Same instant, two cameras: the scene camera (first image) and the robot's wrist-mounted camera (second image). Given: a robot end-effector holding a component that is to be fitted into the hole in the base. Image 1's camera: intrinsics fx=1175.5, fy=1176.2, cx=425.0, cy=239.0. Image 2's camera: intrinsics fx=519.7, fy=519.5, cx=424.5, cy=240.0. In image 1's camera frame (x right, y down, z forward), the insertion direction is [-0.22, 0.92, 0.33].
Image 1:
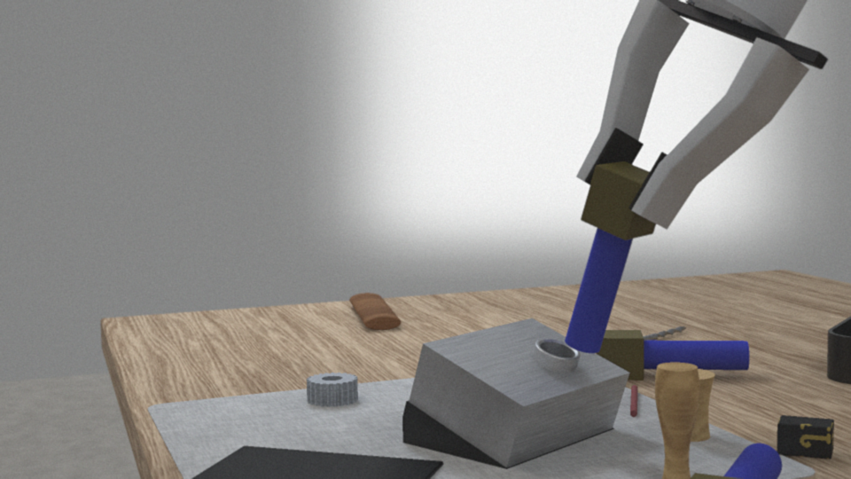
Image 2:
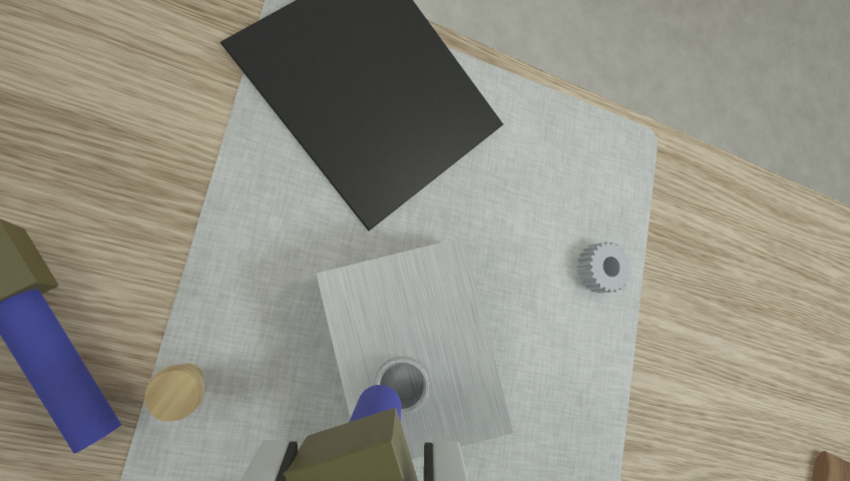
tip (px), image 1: (582, 344)
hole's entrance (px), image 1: (558, 348)
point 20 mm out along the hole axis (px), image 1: (567, 315)
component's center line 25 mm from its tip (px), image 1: (594, 303)
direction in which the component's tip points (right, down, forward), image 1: [-0.22, 0.92, 0.33]
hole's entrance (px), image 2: (401, 387)
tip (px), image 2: (379, 407)
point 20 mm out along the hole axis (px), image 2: (400, 397)
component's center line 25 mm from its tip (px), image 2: (375, 424)
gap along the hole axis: 6.7 mm
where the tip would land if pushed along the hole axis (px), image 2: (380, 403)
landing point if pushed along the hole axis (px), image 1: (579, 356)
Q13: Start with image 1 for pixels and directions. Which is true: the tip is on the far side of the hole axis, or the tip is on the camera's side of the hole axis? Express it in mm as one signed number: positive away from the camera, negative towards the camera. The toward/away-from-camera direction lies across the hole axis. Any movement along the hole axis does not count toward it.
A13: -1.8
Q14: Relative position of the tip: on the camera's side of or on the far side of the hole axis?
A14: camera's side
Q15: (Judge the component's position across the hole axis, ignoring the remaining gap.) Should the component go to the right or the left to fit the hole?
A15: It should go to the left.
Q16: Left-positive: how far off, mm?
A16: -11.9 mm
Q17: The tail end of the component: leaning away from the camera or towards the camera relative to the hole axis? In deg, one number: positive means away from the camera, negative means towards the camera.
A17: 0.0
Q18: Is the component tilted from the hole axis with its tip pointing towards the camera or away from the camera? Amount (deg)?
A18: 0.0°
